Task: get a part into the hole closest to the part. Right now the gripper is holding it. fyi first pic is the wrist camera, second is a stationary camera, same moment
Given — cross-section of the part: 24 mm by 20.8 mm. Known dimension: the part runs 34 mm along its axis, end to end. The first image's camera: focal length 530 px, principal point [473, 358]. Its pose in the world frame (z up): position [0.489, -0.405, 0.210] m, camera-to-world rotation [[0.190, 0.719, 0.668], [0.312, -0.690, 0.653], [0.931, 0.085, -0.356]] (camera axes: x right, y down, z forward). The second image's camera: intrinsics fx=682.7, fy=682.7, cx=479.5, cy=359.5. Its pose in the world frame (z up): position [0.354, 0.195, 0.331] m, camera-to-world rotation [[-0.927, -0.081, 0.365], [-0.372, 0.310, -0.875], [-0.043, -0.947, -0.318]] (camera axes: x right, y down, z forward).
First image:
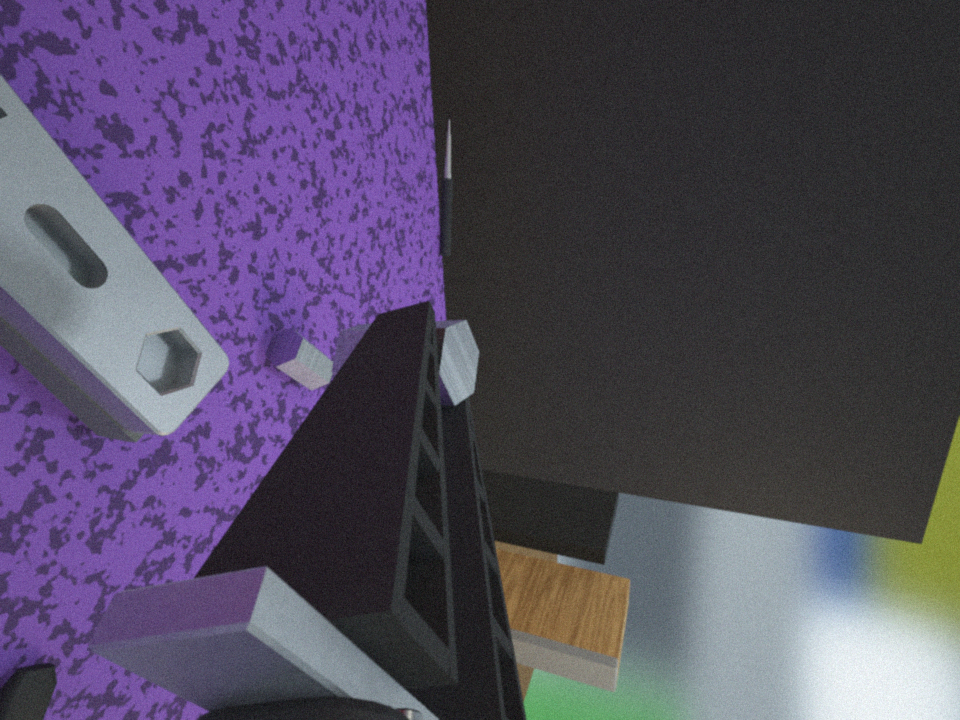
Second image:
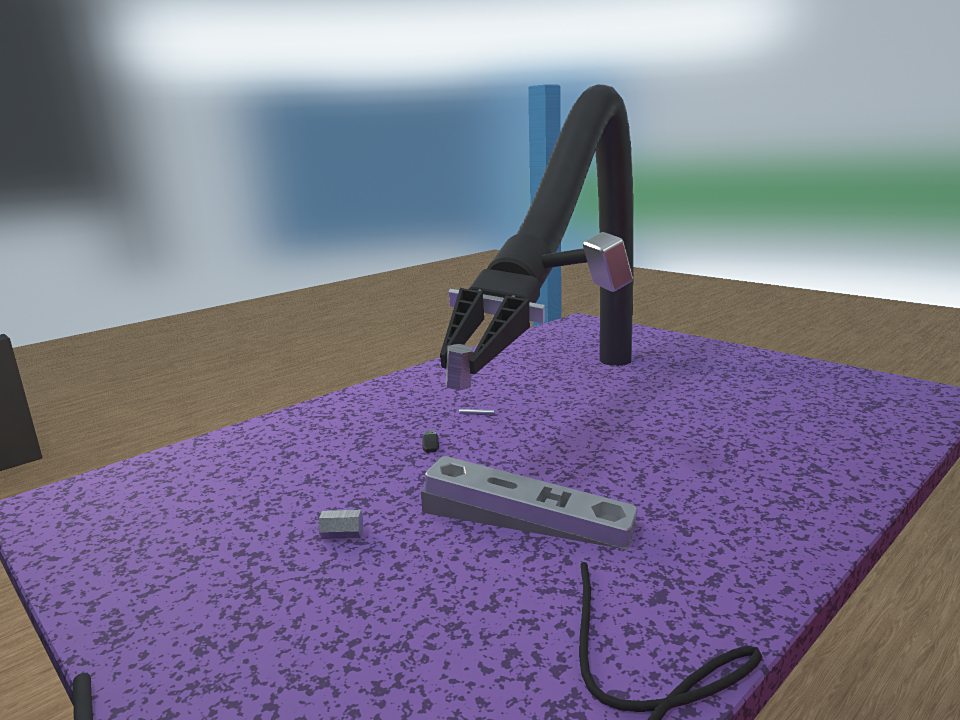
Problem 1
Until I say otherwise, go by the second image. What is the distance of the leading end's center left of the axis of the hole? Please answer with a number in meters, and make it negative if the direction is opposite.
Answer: 0.0000
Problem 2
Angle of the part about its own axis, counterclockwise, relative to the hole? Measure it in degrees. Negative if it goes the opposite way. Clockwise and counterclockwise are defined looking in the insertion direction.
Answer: 0
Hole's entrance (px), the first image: [170, 360]
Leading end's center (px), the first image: [357, 361]
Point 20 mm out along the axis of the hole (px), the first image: [208, 360]
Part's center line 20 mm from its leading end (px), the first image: [415, 361]
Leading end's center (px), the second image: [458, 385]
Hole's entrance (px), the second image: [452, 469]
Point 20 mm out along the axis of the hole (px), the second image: [454, 450]
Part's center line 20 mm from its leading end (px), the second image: [459, 363]
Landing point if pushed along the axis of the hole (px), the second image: [452, 469]
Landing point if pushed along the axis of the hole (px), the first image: [170, 361]
